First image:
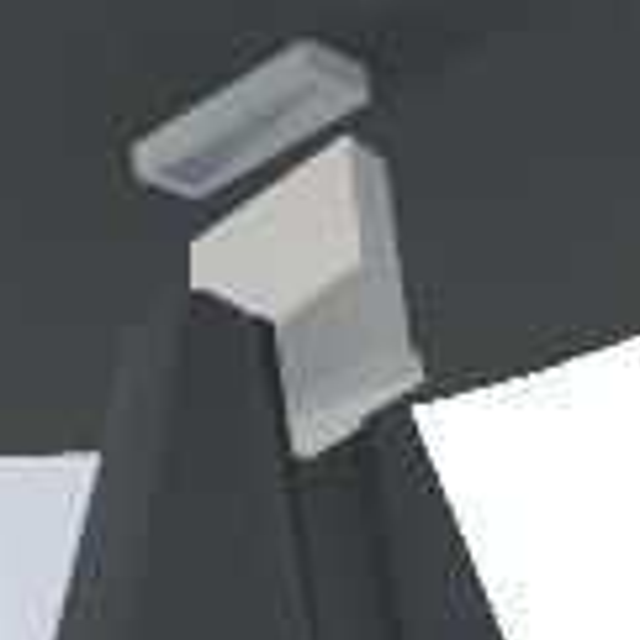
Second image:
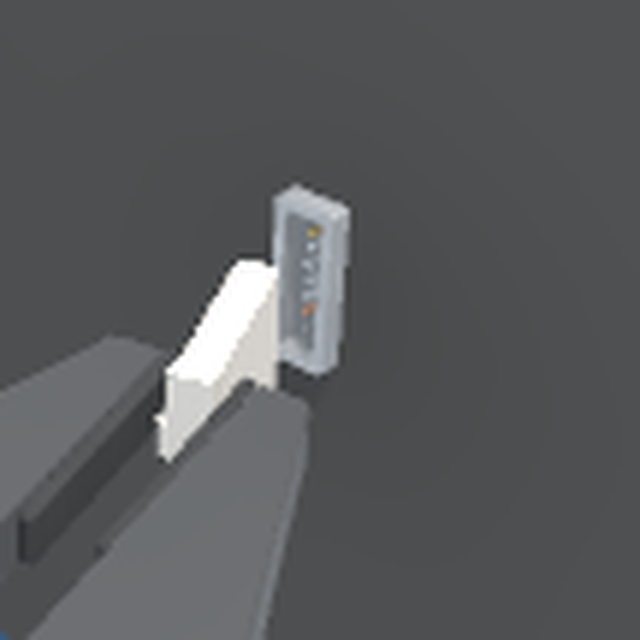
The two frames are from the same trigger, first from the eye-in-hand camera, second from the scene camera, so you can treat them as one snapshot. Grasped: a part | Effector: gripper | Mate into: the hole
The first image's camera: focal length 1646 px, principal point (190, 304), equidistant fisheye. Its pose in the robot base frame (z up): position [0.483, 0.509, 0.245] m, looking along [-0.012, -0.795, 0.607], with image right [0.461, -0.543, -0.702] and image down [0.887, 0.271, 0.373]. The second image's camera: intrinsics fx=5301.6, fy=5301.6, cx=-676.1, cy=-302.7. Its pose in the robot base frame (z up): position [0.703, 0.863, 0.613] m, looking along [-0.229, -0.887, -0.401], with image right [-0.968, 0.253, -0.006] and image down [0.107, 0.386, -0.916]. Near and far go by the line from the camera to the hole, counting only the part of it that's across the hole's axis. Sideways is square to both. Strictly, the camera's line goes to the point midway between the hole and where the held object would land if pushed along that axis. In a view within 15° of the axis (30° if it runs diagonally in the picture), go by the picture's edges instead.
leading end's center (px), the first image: (285, 201)
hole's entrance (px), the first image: (251, 138)
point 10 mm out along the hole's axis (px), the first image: (270, 245)
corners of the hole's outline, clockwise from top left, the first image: (157, 174), (311, 82), (350, 100), (197, 188)
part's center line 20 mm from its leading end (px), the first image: (298, 394)
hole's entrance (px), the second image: (299, 285)
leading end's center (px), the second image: (258, 324)
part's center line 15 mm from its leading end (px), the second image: (213, 404)
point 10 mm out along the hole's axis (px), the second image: (244, 318)
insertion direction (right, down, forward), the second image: [0.72, -0.28, 0.64]
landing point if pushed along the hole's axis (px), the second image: (296, 302)
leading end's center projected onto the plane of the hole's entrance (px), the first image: (271, 127)

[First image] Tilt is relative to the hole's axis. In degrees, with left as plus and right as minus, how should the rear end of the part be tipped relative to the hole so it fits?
-5°

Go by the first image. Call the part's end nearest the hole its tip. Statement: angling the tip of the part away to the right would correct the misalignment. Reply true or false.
false

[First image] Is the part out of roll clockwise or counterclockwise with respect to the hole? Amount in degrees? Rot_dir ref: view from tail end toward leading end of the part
clockwise, 1 deg

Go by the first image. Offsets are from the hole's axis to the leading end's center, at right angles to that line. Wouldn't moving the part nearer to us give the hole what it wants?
No

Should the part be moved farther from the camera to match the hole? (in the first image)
Yes

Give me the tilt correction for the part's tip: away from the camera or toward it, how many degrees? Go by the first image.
Toward the camera, 19°

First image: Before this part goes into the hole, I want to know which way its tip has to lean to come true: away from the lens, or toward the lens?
Toward the lens

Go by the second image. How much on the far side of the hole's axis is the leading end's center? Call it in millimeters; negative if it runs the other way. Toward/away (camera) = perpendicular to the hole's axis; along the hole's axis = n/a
1.6

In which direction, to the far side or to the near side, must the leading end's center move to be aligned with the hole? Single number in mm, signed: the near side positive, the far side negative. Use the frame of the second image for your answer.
1.6
